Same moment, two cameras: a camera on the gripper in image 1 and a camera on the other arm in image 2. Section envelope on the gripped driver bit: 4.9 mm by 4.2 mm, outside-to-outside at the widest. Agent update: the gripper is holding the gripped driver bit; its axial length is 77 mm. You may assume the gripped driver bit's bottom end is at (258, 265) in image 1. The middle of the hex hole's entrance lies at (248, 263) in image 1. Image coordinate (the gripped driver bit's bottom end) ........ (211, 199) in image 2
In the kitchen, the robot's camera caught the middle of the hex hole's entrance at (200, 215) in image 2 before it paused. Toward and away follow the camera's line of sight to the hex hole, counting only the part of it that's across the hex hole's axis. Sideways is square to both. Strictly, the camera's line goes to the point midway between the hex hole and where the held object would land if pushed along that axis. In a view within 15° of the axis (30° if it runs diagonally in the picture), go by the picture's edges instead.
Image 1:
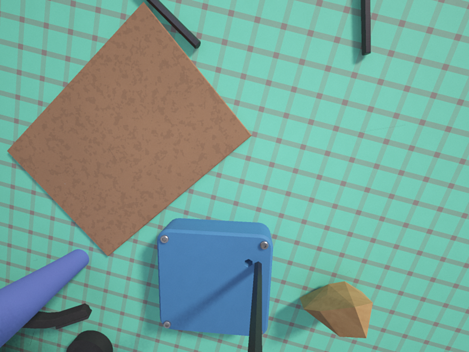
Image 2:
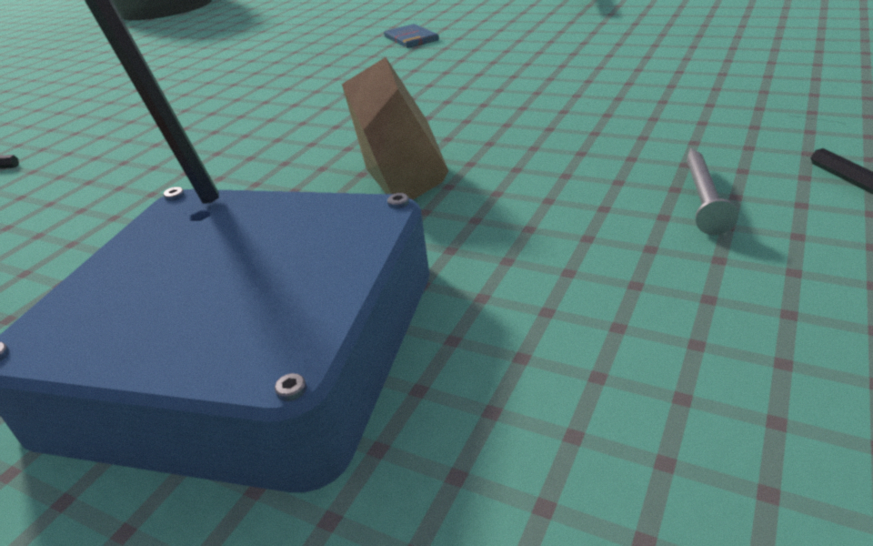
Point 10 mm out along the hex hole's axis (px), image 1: (248, 273)
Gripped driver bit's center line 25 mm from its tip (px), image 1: (257, 287)
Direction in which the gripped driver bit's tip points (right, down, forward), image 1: [0.12, -0.01, 0.99]
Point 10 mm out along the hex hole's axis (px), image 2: (186, 177)
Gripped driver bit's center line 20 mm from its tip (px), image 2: (168, 123)
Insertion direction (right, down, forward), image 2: [0.11, 0.81, 0.57]
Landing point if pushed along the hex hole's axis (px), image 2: (213, 203)
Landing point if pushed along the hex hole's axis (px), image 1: (258, 264)
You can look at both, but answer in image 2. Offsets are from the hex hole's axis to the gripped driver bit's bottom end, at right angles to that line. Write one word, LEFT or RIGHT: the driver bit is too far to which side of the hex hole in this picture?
RIGHT
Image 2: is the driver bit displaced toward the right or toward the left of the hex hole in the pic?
toward the right
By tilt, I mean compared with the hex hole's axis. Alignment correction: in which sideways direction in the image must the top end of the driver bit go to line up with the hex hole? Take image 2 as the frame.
Right
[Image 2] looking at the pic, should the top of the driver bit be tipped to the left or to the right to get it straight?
right
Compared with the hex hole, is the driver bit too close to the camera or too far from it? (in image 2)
Too far
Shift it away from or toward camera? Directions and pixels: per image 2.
Toward
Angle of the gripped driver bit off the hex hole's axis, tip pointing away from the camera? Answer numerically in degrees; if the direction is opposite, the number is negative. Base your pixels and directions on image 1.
10
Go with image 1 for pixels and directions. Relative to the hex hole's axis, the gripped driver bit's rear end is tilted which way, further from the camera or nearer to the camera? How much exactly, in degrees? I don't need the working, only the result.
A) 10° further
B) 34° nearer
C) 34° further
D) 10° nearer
D
